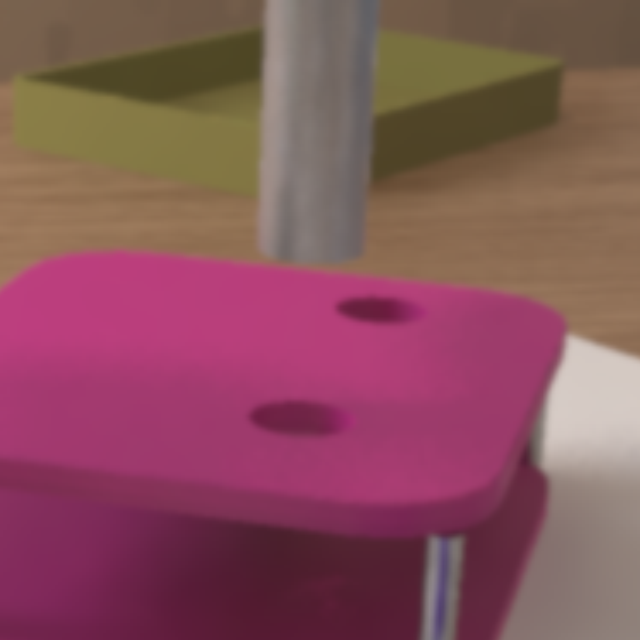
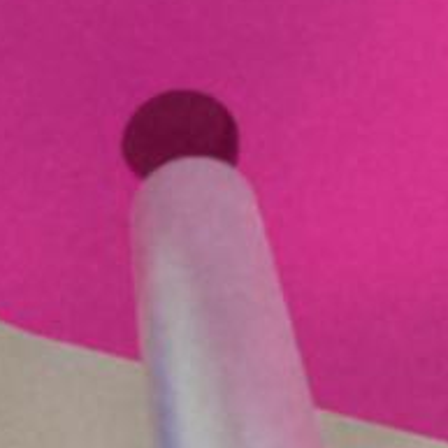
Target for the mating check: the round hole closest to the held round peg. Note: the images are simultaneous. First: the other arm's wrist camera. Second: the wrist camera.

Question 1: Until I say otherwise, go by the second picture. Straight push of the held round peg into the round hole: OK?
Yes. It's lined up and straight, so push it straight in.

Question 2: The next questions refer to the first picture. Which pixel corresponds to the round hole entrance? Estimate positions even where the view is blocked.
[302, 418]

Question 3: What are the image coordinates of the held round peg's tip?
[311, 249]

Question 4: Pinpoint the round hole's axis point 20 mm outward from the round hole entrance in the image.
[308, 279]

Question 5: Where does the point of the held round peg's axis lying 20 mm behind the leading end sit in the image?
[318, 98]

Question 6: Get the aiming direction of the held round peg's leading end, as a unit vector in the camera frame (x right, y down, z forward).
[-0.04, 0.86, 0.50]

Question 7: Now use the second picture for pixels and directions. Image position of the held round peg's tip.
[193, 219]

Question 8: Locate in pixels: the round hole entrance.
[180, 148]

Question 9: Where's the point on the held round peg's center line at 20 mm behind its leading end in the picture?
[206, 290]

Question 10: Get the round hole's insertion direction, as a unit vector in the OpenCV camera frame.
[0.00, -0.52, 0.85]

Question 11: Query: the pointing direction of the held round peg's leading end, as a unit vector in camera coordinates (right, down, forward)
[0.00, -0.52, 0.86]

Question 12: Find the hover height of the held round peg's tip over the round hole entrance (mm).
24.1

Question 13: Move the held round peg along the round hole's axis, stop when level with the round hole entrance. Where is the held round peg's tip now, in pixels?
[181, 149]

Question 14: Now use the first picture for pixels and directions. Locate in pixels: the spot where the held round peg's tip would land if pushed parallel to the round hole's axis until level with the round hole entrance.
[302, 418]
